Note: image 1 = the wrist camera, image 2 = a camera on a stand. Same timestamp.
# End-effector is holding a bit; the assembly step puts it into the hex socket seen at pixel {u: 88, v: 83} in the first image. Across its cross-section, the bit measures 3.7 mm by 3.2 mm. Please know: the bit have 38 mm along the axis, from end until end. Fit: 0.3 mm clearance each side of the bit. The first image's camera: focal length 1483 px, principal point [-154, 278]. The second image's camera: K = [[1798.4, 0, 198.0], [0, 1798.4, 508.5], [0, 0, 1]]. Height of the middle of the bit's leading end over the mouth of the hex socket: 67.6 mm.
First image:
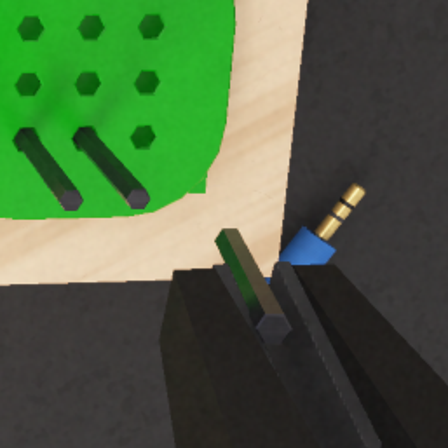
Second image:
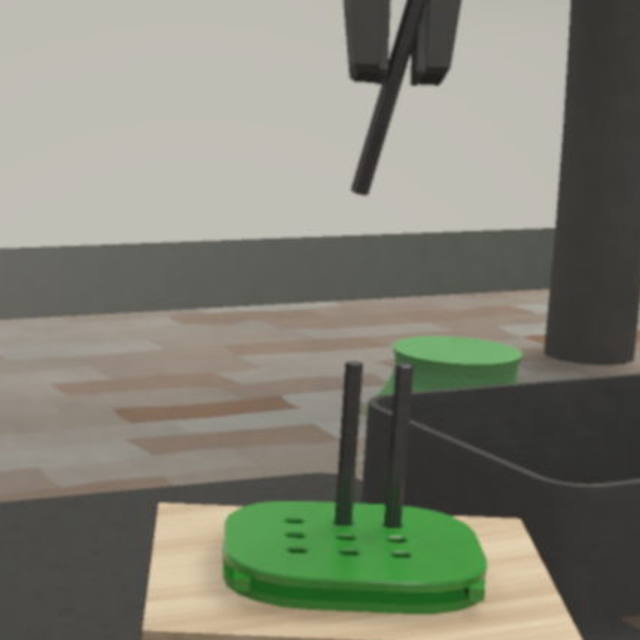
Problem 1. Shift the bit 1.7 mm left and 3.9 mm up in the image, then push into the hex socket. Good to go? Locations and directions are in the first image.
No. Tilt the bit's tail end 12 degrees right and 6 degrees down in the image, pivoting on its tip. Then make that move, and guide it straight in.

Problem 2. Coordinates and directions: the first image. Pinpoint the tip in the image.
[229, 240]

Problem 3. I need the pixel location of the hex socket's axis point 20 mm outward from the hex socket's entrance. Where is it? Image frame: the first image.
[119, 114]

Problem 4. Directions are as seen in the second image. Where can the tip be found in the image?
[359, 193]

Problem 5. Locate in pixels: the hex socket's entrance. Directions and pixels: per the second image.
[345, 537]

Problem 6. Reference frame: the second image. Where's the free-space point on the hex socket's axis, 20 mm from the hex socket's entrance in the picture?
[352, 440]

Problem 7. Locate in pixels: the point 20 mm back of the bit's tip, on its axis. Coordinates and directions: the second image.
[389, 90]

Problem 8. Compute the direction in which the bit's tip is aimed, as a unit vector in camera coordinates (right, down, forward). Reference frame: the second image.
[-0.25, 0.89, 0.38]

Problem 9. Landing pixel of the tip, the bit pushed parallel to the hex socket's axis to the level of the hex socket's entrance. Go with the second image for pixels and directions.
[336, 530]

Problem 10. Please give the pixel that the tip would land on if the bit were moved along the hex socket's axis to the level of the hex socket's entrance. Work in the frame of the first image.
[97, 106]
